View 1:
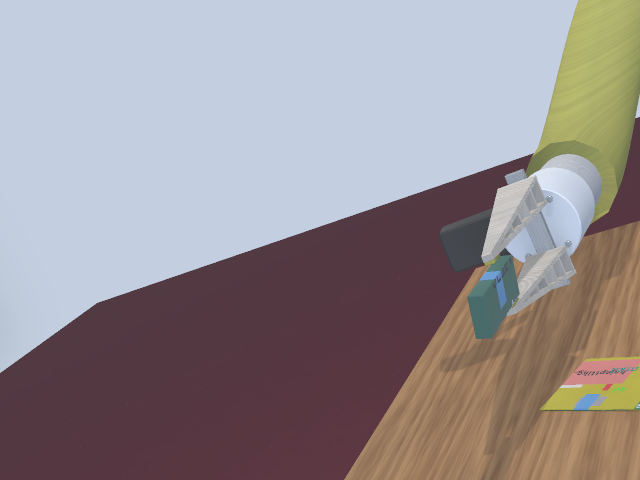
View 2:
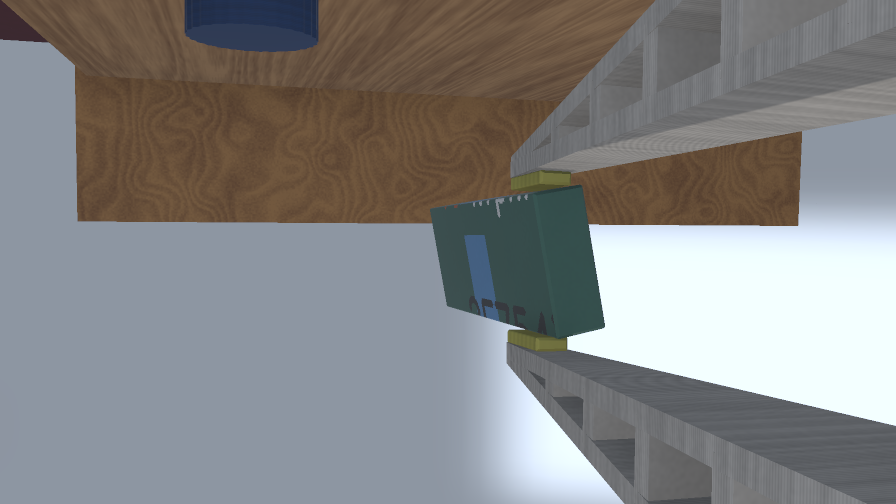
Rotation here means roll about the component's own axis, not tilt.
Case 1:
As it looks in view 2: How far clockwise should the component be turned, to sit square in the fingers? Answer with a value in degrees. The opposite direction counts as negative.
+12
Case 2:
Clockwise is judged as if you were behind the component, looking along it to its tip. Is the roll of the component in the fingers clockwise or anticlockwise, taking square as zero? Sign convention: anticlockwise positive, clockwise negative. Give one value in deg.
+12
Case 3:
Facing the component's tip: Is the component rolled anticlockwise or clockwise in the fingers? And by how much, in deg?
clockwise, 12 degrees
